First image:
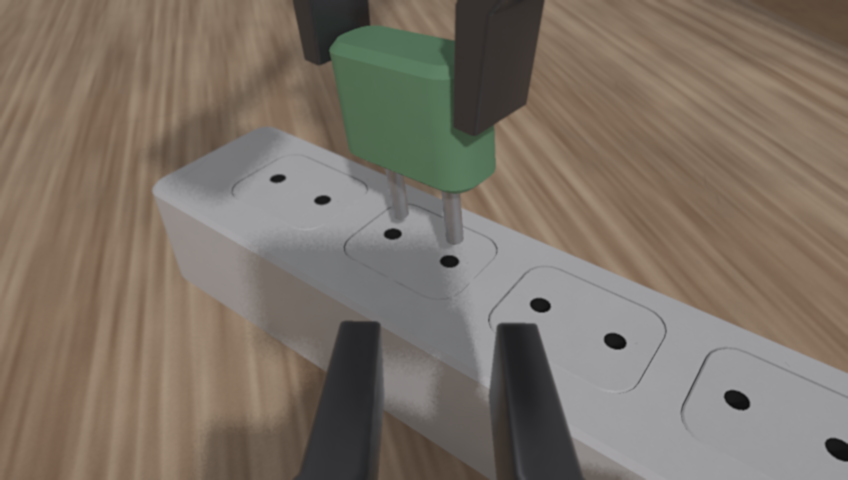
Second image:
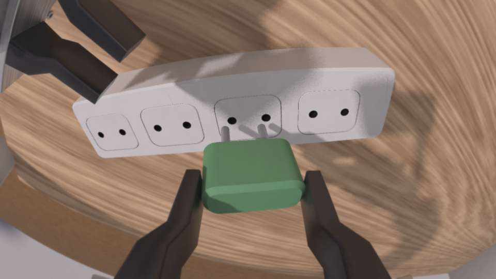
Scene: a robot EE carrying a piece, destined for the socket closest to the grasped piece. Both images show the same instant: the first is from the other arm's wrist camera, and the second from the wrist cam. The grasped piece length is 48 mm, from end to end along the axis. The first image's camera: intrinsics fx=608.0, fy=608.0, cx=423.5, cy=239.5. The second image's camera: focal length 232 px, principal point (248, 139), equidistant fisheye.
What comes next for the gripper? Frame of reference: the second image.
Tilt the piece's tail end 7° left, pivoting on its tip. Roll it 7° counterclockwise, as seen from its tail end. Shift the piece 0.003 m right and 0.001 m farther from the camera. Then guide it straight in.
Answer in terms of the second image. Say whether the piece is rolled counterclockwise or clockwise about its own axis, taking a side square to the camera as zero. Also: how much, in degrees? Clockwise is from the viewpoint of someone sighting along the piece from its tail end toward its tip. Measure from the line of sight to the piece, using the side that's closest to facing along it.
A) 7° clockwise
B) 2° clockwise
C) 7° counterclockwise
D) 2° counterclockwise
A
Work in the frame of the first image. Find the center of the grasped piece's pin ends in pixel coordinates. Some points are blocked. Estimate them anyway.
(427, 227)
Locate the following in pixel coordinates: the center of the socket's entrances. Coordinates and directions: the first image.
(420, 247)
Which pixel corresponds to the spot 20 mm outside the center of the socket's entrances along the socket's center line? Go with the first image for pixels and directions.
(420, 185)
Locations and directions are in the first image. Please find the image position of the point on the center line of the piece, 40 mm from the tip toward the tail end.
(409, 78)
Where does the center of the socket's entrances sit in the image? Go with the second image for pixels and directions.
(248, 119)
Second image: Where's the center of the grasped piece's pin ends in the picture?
(243, 127)
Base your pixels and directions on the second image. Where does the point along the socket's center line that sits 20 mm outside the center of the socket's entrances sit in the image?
(248, 142)
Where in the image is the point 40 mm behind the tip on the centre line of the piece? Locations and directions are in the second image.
(252, 186)
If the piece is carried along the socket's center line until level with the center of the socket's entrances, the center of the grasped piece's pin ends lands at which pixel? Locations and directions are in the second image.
(243, 118)
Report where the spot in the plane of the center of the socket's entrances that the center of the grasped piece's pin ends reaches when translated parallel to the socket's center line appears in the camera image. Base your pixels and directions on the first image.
(427, 253)
